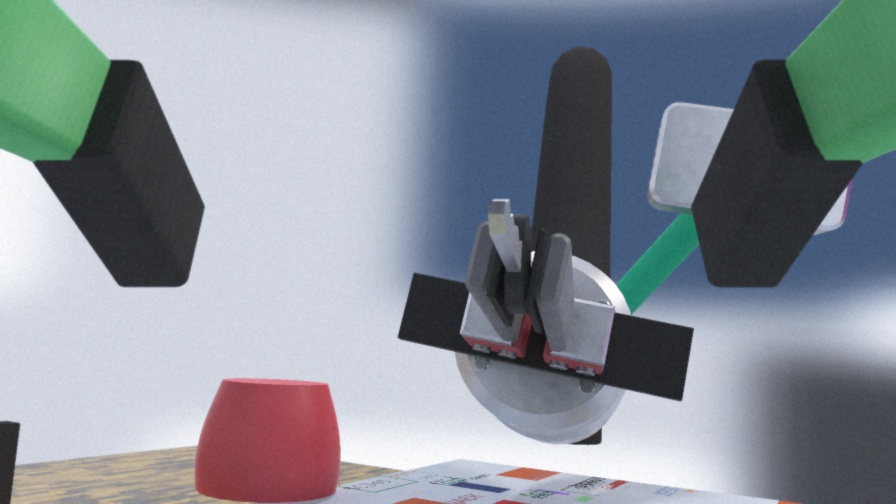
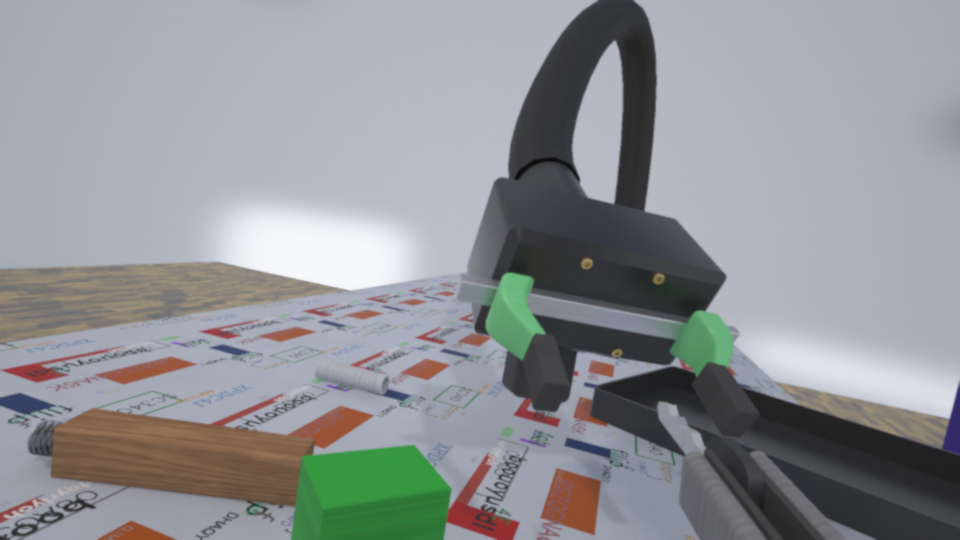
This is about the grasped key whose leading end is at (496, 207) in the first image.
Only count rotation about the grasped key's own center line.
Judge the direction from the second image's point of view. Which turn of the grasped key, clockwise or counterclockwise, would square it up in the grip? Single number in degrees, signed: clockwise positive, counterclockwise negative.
-9
